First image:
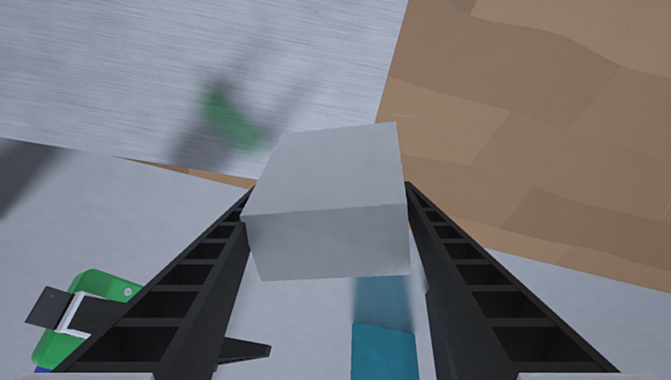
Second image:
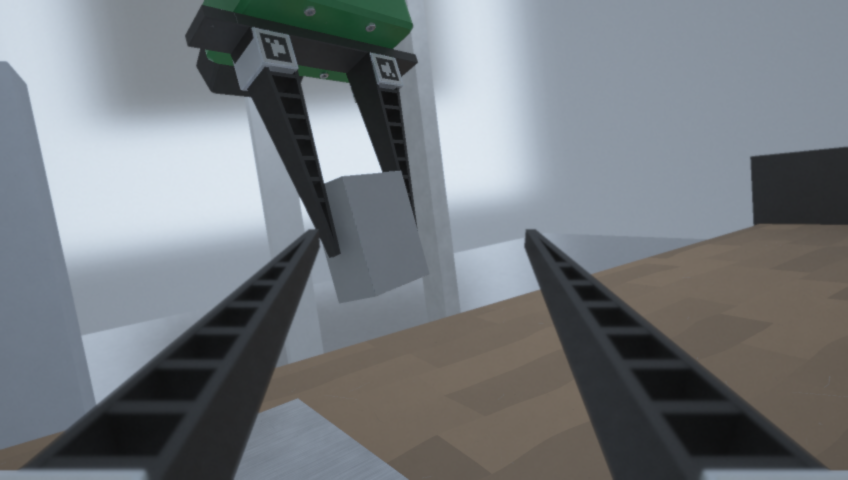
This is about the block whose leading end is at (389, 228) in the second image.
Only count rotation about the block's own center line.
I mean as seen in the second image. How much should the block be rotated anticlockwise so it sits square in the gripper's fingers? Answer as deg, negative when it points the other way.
-5

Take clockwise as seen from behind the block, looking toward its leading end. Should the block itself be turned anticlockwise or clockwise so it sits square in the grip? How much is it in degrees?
5° anticlockwise

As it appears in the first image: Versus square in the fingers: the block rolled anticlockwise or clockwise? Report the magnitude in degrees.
5° clockwise
